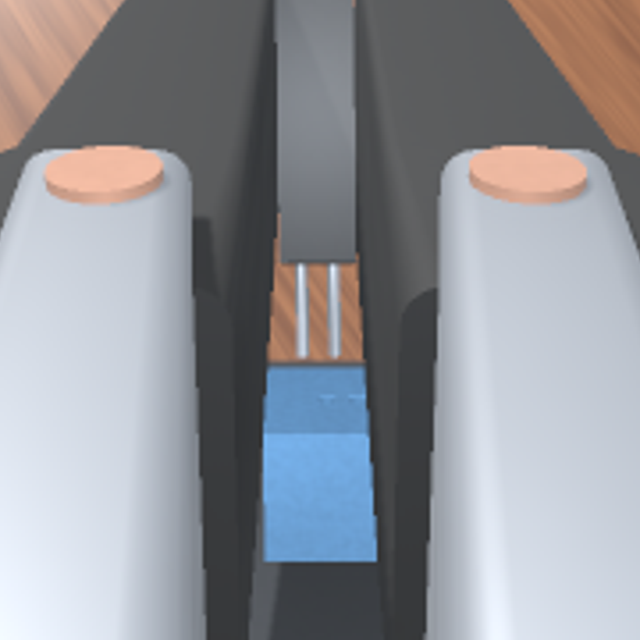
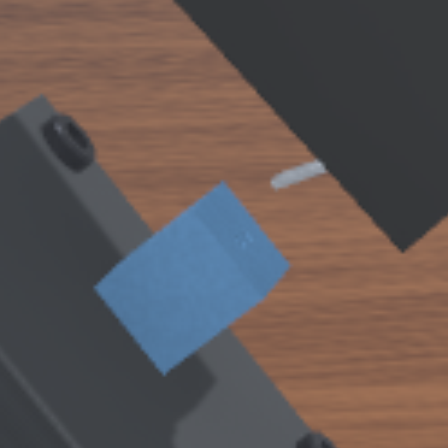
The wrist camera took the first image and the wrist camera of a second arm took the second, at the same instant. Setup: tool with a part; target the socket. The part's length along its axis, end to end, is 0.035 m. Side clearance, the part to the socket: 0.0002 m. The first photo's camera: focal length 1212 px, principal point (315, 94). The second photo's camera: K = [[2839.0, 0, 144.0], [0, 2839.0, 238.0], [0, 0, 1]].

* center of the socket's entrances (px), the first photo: (342, 399)
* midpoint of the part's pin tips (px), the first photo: (318, 355)
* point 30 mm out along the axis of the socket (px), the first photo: (345, 48)
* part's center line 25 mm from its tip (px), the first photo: (315, 42)
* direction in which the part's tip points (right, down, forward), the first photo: [0.01, 1.00, -0.01]
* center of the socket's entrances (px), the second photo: (242, 238)
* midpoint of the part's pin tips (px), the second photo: (276, 182)
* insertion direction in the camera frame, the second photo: [-0.74, 0.58, 0.33]
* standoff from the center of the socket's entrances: 0.53 cm
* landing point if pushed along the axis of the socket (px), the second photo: (232, 215)
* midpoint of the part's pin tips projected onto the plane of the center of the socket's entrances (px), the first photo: (318, 413)
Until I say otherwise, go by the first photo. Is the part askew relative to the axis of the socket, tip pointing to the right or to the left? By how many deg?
right, 1°
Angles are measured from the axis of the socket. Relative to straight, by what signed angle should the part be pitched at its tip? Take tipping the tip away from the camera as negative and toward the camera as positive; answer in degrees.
-18°
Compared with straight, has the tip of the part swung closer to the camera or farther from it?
closer
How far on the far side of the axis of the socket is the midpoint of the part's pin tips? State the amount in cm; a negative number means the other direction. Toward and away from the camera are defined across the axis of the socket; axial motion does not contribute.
-0.22
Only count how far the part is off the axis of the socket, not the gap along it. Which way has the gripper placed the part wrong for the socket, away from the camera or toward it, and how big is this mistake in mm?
Toward the camera, 2.2 mm.
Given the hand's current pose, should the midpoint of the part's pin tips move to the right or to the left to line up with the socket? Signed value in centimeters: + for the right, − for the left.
0.19
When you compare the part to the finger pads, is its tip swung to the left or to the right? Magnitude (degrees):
right, 1°
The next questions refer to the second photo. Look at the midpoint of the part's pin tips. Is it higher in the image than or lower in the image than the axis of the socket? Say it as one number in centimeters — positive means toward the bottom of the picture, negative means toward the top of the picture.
-0.23
